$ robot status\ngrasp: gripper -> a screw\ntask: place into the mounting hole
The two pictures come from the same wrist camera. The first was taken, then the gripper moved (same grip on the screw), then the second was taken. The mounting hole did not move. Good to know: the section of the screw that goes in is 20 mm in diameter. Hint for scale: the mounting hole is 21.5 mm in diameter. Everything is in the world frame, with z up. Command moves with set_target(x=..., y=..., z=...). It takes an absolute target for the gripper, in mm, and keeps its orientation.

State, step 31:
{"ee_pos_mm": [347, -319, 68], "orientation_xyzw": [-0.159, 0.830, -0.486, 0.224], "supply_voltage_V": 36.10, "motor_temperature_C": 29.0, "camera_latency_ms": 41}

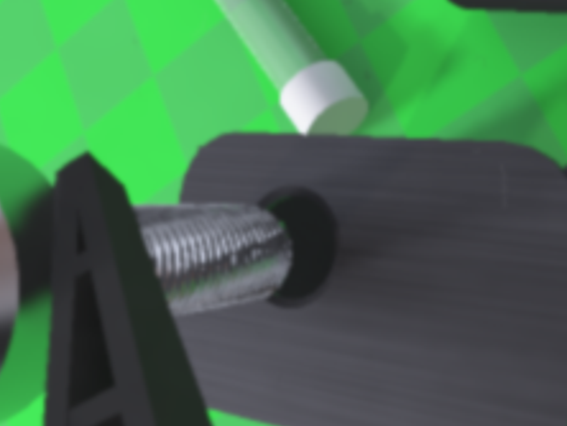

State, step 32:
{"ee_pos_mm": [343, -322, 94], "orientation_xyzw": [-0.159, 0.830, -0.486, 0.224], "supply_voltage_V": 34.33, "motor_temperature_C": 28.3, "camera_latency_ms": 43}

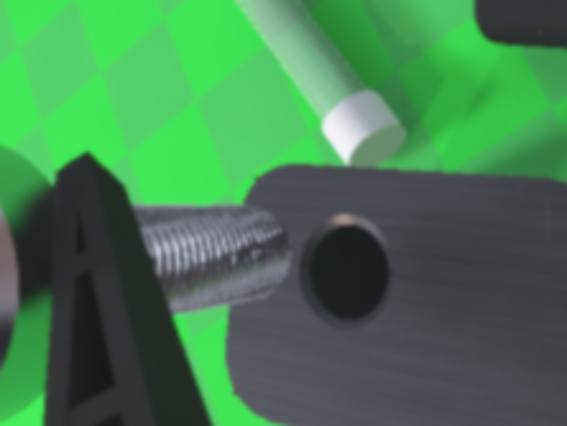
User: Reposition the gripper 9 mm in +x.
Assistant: set_target(x=352, y=-322, z=94)
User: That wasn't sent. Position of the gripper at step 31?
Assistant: [347, -319, 68]
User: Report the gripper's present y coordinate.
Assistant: -322 mm
